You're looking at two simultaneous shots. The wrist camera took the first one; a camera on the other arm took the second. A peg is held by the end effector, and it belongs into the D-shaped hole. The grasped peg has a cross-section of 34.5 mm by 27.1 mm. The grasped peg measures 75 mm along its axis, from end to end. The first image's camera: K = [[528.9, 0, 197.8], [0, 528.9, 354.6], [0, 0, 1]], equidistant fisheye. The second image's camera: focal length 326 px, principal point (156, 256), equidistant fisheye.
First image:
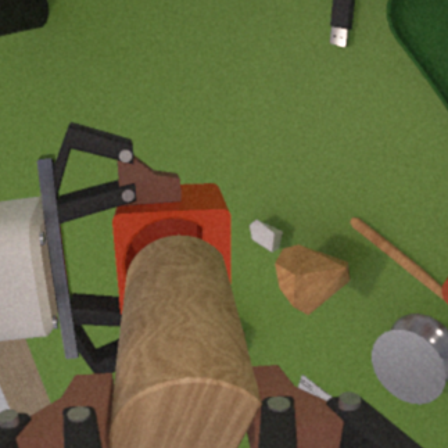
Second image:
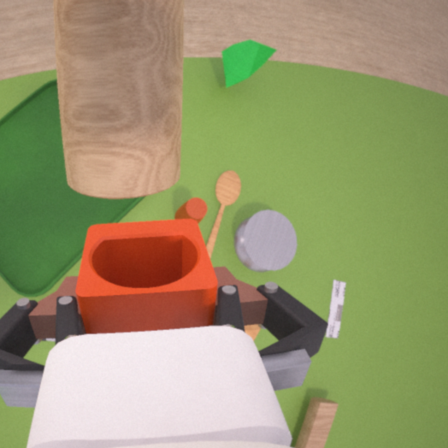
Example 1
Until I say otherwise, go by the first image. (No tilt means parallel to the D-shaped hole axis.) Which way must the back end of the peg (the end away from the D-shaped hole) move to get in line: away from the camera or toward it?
Toward it
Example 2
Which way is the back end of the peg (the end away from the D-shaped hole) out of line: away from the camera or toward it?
Away from the camera
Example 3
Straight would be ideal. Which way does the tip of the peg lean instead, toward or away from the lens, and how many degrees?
Toward the lens, 2°
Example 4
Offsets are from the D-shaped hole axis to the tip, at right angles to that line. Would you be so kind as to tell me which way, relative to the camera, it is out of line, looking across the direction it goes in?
Toward the camera
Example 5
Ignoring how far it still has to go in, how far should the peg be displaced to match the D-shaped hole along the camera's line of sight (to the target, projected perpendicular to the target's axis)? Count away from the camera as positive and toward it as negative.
+4.9 mm
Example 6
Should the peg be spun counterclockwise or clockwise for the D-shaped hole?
Counterclockwise
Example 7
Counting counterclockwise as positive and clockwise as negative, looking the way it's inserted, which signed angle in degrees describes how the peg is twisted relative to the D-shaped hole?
-21°
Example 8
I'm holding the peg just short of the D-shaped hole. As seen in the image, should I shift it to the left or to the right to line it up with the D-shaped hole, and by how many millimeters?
To the left, 1.5 mm
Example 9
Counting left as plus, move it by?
1.5 mm
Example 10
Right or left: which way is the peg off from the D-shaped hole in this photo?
It's off to the right.
